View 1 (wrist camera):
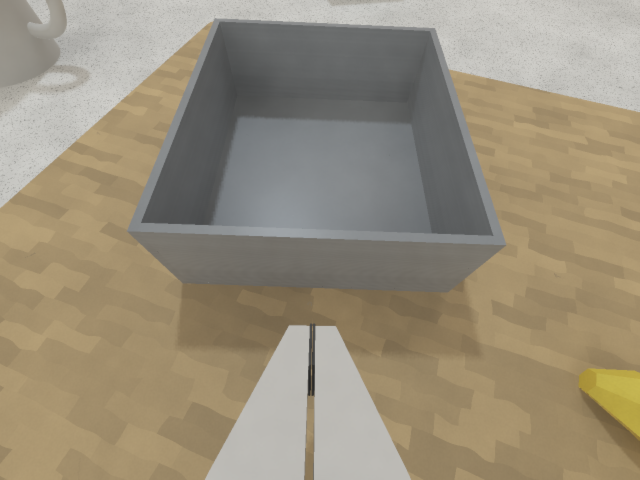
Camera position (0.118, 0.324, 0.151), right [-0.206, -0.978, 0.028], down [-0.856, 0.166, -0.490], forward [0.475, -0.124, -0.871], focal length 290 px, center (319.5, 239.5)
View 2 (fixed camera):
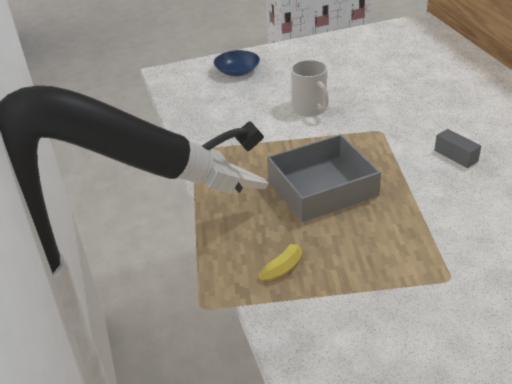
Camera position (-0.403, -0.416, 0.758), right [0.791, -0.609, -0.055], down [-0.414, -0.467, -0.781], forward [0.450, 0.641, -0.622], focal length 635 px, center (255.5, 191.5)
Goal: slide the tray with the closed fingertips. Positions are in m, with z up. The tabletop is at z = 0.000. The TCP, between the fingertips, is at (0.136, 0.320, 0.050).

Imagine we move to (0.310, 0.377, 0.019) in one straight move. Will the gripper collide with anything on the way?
Yes
